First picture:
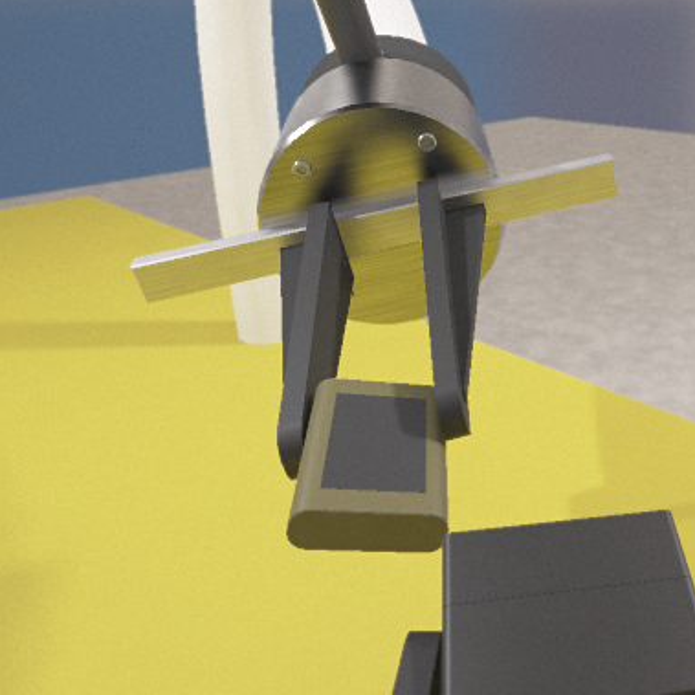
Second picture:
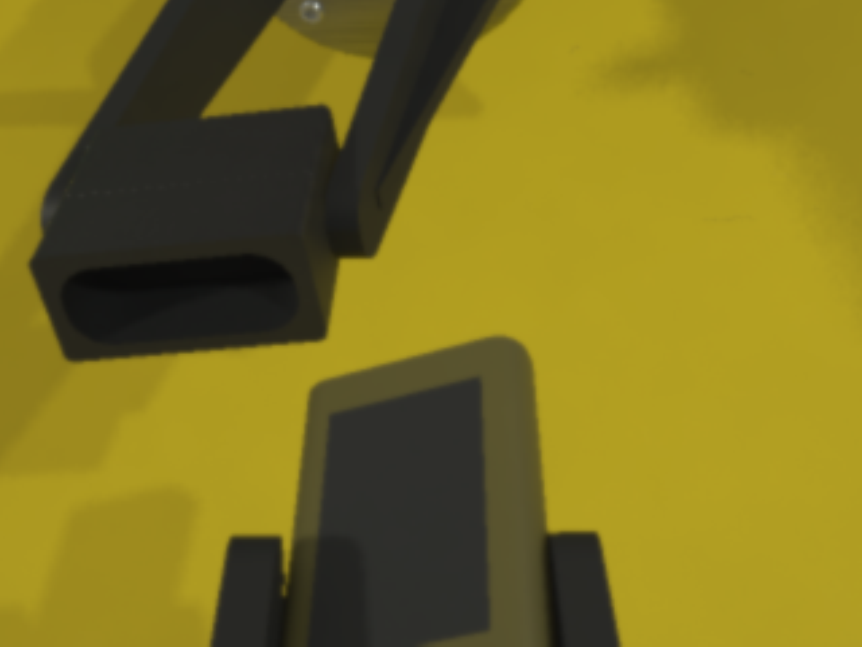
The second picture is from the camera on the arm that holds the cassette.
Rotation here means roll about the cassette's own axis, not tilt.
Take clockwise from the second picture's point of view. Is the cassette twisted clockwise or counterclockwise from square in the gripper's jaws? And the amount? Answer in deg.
Counterclockwise, 21.1°
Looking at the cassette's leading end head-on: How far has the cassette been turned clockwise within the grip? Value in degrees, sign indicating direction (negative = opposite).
21.1
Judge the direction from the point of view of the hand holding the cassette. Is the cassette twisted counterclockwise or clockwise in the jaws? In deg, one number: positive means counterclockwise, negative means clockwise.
21.1
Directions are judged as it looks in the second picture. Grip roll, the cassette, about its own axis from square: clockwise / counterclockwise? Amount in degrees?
Counterclockwise, 21.1°
